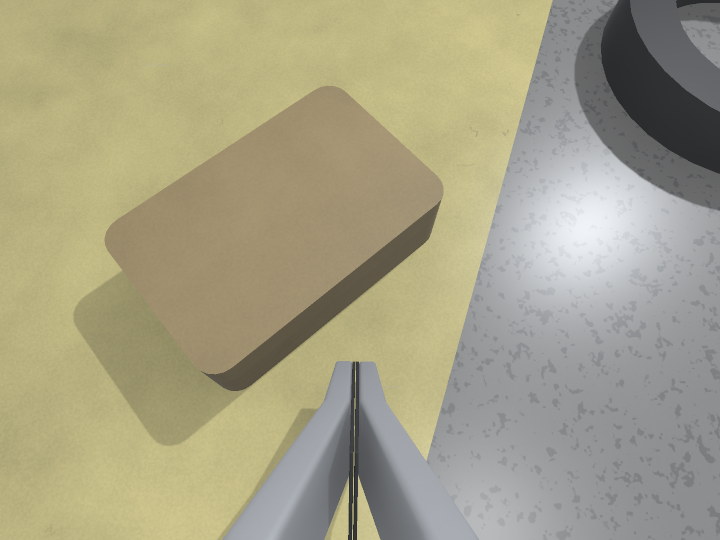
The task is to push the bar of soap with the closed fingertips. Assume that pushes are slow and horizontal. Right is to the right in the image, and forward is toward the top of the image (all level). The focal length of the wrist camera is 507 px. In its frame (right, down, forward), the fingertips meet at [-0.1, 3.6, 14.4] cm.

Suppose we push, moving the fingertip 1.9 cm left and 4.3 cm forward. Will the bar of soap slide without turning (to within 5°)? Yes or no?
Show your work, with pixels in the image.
The push goes from [355, 396] to [294, 259].
In the image, it goes mostly up.
The center of mass is at [284, 232].
The push's line passes through the center of mass.
Pushing up, through the center of mass, slides it with almost no turn.
Answer: Yes

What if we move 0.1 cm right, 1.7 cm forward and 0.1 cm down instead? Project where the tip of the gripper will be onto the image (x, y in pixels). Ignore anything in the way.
[357, 338]

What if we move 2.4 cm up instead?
[355, 380]
